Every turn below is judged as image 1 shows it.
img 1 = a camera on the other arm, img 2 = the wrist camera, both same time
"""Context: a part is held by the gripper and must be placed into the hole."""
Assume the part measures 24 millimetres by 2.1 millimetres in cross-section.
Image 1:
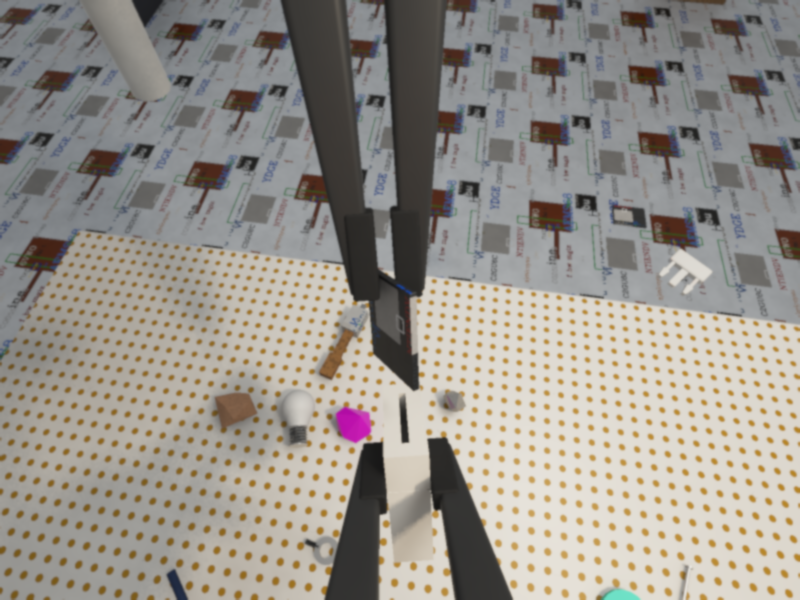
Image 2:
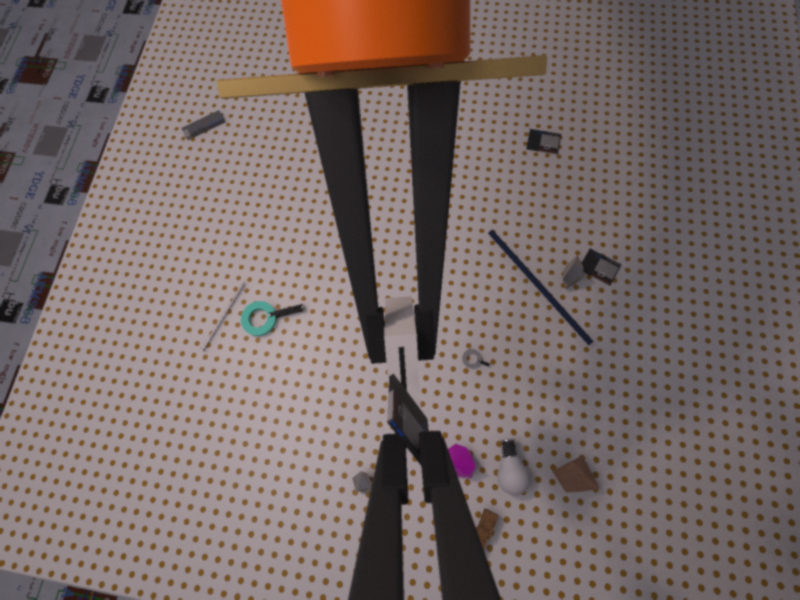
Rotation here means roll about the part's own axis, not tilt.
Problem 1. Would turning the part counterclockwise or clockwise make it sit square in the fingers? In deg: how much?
30 degrees clockwise

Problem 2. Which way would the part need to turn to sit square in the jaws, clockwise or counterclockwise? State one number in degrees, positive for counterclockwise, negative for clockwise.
-30
